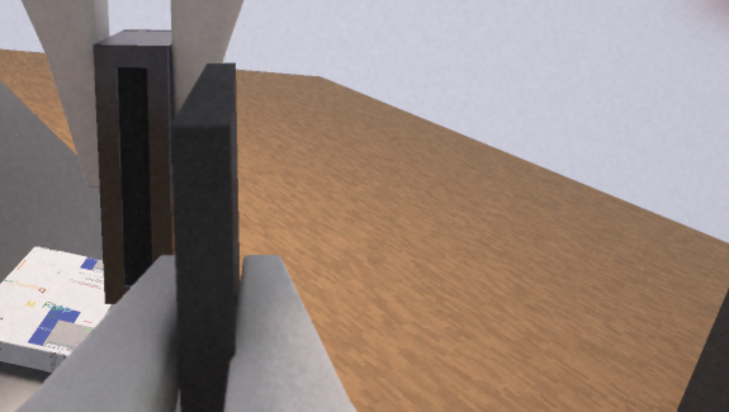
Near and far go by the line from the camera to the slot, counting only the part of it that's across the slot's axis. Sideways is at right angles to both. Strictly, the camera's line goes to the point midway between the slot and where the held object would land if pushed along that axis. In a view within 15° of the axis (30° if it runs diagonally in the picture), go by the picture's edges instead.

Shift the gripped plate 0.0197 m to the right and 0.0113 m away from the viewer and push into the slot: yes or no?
No. That move goes the wrong way. Swing the gripped plate's back end 4° away from the viewer, pivoting on its leading end. Move the gripped plate 0.0197 m to the left and 0.0113 m away from the viewer. Then guide it straight in.
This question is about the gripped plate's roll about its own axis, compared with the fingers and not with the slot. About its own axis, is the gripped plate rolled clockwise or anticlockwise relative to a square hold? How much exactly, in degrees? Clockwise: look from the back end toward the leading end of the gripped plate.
0°
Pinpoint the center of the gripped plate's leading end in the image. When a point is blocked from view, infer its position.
(224, 186)
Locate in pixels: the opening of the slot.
(135, 181)
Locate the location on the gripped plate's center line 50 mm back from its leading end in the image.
(215, 284)
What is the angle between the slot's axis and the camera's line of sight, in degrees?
23°
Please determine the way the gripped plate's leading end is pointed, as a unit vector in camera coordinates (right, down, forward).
[-0.05, -0.16, 0.99]
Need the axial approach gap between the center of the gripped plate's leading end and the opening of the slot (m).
0.0123 m
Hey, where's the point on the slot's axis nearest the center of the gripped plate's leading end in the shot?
(124, 200)
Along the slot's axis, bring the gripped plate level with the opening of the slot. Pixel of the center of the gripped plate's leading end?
(227, 168)
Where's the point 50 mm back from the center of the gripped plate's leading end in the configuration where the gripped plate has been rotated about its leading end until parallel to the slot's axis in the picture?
(203, 306)
